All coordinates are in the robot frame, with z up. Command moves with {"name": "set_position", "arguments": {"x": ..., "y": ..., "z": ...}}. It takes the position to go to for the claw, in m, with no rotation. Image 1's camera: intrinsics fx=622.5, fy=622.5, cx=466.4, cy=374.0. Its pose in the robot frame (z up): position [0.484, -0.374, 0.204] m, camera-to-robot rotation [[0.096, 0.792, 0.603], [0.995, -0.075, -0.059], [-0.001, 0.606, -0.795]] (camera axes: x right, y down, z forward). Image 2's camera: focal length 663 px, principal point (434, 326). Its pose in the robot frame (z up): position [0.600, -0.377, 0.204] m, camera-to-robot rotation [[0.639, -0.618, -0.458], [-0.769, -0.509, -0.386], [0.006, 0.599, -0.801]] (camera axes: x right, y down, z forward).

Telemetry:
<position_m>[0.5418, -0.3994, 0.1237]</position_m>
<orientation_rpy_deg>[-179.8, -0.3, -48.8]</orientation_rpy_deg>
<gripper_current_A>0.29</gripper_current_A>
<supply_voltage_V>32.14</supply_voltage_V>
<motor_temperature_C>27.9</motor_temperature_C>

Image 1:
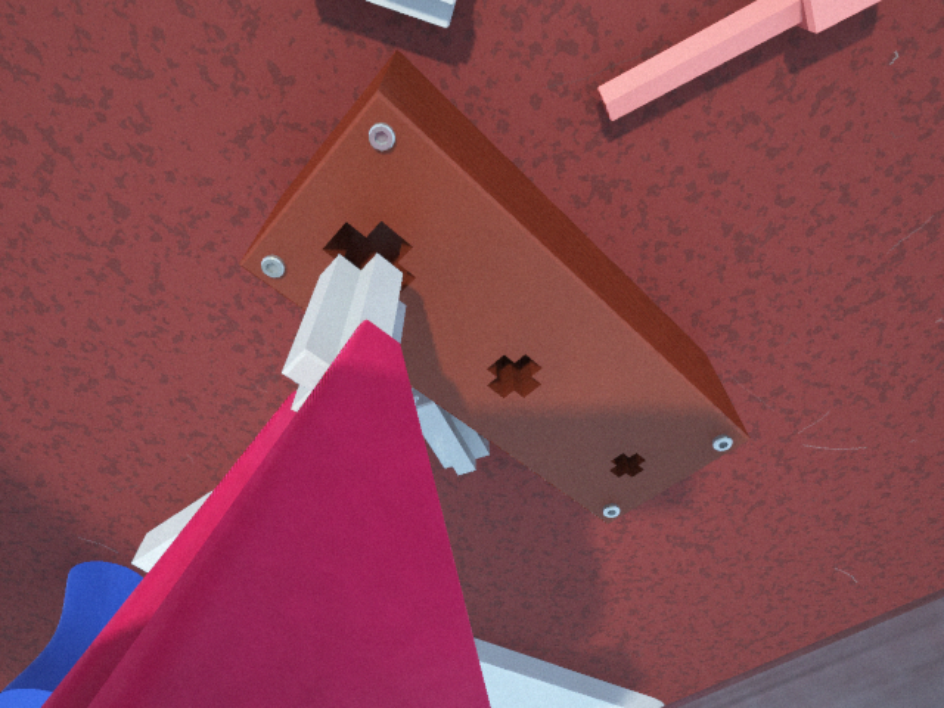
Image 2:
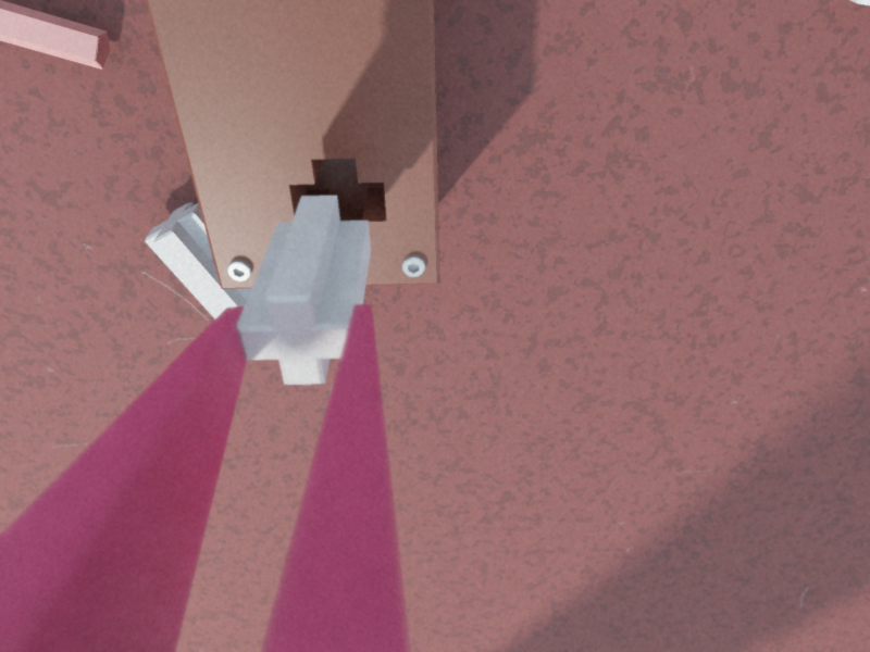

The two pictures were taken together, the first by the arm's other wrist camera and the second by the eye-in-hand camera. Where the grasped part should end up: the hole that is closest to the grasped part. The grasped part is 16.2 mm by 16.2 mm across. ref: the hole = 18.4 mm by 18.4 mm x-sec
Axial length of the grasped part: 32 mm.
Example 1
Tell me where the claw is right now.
[0.5418, -0.3994, 0.1237]

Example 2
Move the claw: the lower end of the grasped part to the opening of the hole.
{"name": "set_position", "arguments": {"x": 0.5426, "y": -0.4001, "z": 0.1112}}
